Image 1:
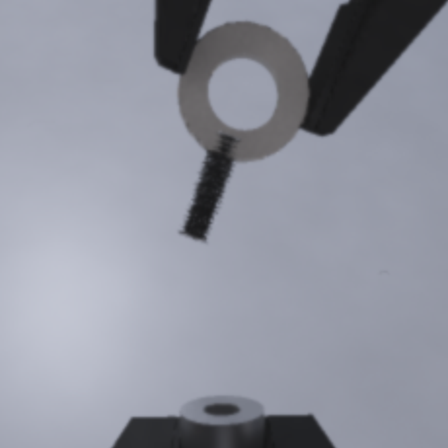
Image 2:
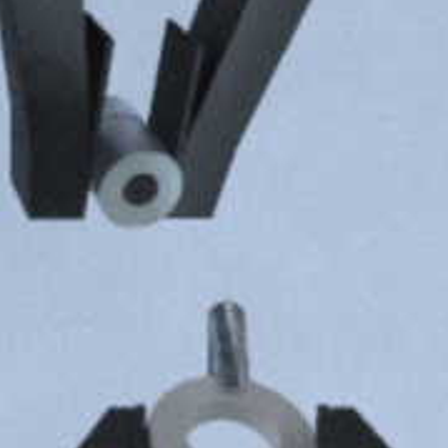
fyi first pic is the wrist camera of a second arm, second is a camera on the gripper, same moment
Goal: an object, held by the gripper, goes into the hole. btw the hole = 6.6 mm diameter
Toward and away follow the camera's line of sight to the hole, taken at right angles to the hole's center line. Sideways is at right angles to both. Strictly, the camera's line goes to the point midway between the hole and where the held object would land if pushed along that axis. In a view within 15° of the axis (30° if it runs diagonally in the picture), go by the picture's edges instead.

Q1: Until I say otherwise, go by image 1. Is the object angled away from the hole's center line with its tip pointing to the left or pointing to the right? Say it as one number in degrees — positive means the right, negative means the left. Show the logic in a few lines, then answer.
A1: Tip at (192, 238)
30 mm back along its center line: (251, 72)
If it were straight, that would be at (187, 57)
The difference has a component of 63.2 px to the right
At about 5.92 px/mm, that's 63.2 / 5.92 = 10.7 mm
Its back end leans asin(10.7 / 30) = 21° that way, so its tip points to the left
Answer: -21
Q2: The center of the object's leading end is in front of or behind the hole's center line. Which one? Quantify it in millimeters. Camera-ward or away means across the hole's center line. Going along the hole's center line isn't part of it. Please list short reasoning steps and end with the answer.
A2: Image 1: tip at (192, 238), hole at (222, 409)
Image 2: tip at (226, 315), hole at (141, 190)
Let g be the gap along the axis, d the offset away from image 1's camera, and s the offset to the right in image 1
s ≈ -4.7 mm
In image 1 it looks 30.1 mm out along the axis: 0.94 g + 0.34 d + 0.01 s = 30.1
In image 2 it looks 0.7 mm across the axis (right is positive): -0.61 d - 0.79 s = 0.7
Solving: g = 30.3 mm, d = 4.9 mm
Answer: behind, 4.9 mm
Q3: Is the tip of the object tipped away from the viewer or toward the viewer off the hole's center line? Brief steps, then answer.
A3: If it were straight, the object would be seen about 85° from end-on
It's seen about 89° from end-on
Its back end leans 89 - 85 = 4° away from the viewer, so its tip points toward the viewer
Answer: toward
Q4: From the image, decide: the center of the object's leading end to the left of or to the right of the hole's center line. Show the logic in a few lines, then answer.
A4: Tip at (192, 238), hole at (222, 409)
Gap along the axis ≈ 30.3 mm
Pushed straight in, it lands at (196, 400)
Its miss has a component of 25.2 px to the left
Scale that way ≈ 5.41 px/mm
Offset = 25.2 / 5.41 = 4.7 mm
Answer: left
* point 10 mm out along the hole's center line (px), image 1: (221, 356)
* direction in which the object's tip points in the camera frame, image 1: [-0.34, 0.93, 0.13]
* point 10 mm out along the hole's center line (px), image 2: (160, 220)
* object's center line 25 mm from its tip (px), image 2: (231, 438)
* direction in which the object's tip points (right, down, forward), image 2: [0.00, -0.45, 0.90]
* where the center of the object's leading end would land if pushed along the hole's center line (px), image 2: (160, 214)
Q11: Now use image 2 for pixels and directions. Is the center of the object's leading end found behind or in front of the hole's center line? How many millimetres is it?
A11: behind, 6.8 mm
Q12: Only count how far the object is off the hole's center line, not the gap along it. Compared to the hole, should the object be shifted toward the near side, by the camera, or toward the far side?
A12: Toward the near side, 6.8 mm.
